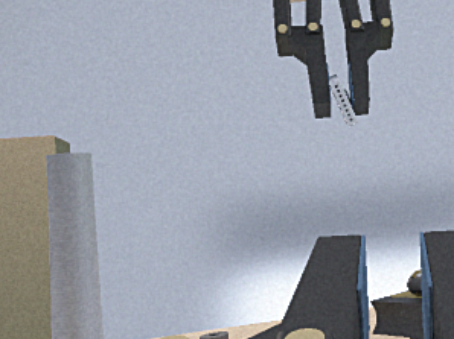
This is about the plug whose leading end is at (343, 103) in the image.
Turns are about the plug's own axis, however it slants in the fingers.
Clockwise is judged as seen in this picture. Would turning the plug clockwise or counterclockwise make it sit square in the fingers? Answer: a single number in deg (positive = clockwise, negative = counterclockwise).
19
